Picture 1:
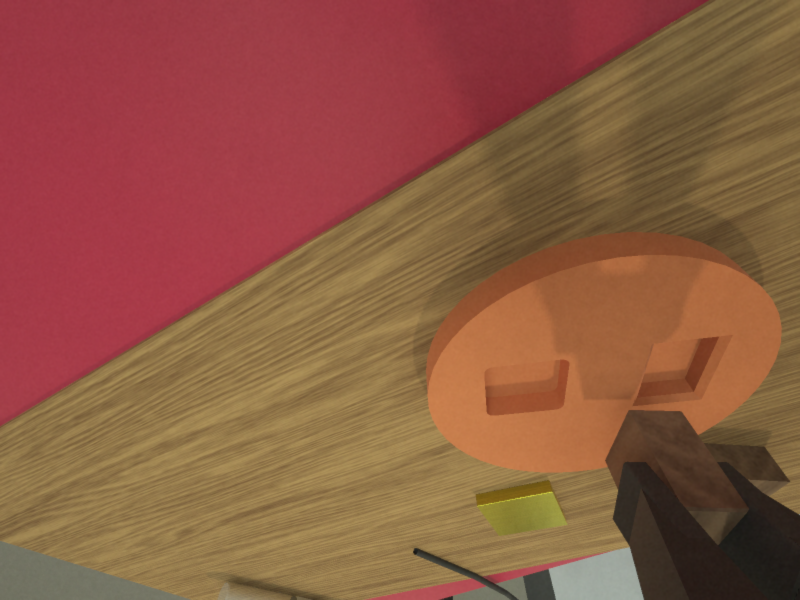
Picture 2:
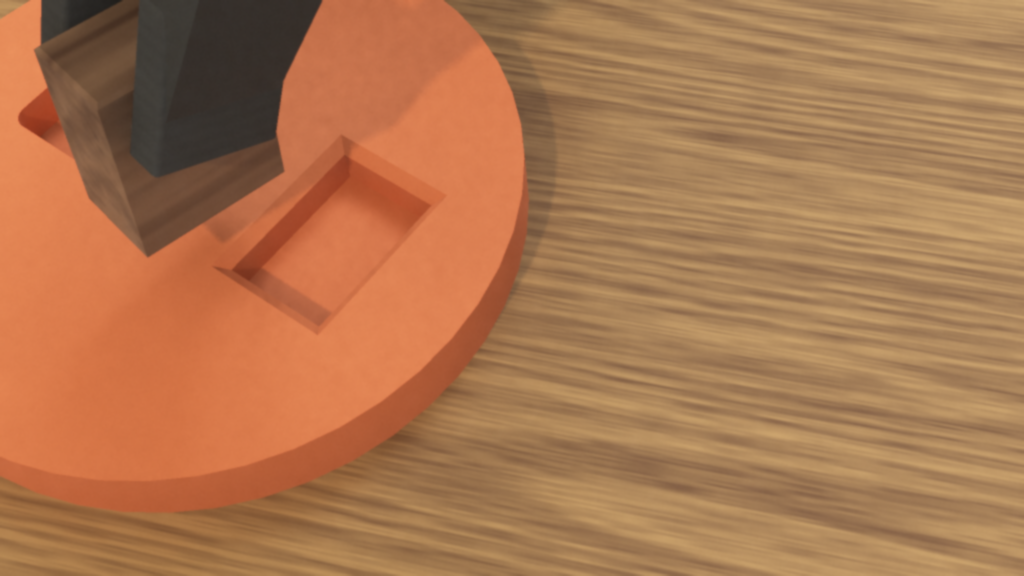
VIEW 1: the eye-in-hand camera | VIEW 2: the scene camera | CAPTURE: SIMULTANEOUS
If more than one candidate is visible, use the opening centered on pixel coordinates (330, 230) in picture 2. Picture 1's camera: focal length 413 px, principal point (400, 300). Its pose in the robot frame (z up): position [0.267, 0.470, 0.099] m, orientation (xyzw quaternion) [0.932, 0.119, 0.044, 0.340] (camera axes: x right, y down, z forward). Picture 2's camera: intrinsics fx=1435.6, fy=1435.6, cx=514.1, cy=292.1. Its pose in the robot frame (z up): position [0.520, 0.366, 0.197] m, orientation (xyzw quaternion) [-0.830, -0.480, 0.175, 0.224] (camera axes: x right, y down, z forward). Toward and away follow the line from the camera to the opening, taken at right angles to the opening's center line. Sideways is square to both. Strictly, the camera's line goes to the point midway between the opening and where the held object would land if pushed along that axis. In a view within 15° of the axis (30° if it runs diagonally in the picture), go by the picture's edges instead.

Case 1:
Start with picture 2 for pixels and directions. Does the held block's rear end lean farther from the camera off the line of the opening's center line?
yes
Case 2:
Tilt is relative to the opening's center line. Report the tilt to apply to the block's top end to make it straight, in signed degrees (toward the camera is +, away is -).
+3.5°
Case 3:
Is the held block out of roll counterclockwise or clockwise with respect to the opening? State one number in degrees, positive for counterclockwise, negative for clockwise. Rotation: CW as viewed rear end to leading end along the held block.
-10.3
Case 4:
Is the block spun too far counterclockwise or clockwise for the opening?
Clockwise
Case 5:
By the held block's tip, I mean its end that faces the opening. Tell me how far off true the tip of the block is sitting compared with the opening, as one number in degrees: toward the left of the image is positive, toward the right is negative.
5.2°
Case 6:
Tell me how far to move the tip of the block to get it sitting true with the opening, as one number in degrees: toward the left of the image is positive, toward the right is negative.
-5.2°
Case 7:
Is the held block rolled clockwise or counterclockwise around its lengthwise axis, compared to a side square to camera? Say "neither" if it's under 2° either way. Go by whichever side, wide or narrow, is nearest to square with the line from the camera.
counterclockwise
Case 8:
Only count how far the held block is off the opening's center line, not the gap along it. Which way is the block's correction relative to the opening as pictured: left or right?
Right
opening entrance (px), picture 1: (678, 373)
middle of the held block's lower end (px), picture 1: (640, 435)
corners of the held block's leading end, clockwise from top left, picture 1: (629, 409), (677, 411), (650, 458), (606, 457)
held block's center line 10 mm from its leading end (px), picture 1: (655, 463)
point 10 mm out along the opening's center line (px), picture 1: (695, 399)
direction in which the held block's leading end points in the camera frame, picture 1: [0.02, -0.56, 0.83]
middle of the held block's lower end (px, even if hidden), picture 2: (188, 187)
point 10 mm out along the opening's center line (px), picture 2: (318, 193)
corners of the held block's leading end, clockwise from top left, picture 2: (95, 201), (224, 124), (279, 174), (149, 256)
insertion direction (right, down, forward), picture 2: [0.08, 0.54, 0.84]
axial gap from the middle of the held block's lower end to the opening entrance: 13.6 mm
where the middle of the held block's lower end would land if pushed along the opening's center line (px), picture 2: (210, 238)
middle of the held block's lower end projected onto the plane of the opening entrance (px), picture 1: (623, 400)
